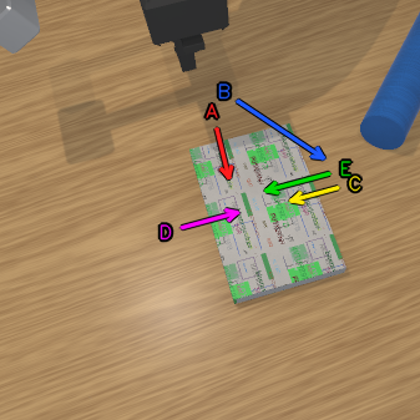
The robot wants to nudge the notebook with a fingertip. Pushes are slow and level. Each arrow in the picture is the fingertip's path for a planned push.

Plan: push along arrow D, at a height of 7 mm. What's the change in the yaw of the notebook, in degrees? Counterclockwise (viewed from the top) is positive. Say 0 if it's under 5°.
0
